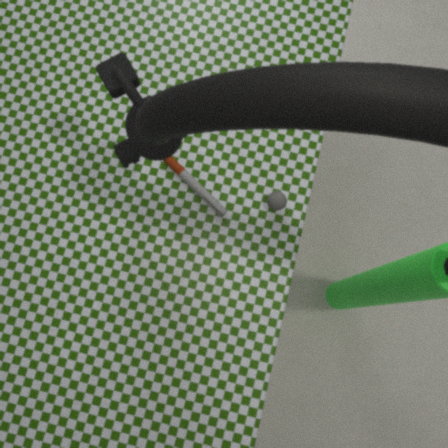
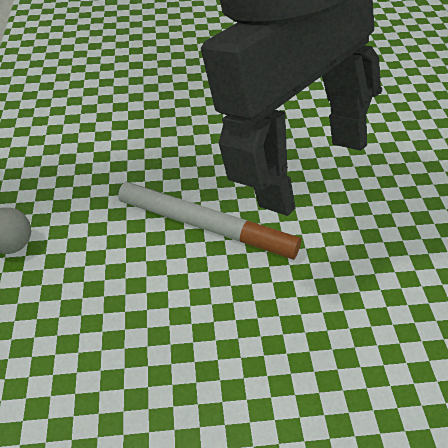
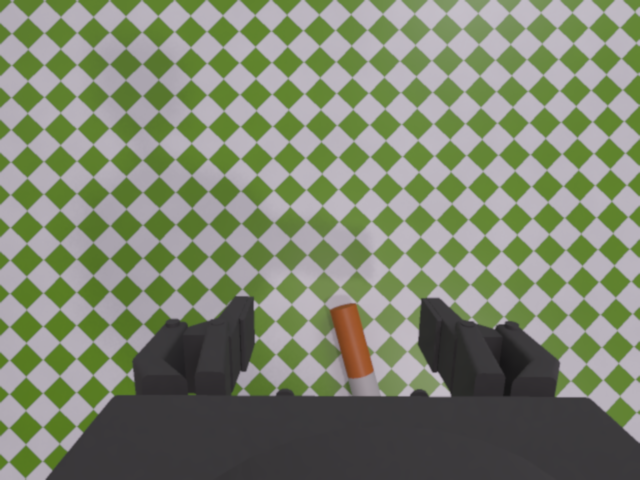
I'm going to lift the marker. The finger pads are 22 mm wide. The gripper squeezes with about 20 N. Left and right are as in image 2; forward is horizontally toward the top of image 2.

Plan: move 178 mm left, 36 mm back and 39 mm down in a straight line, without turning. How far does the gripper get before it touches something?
All the way
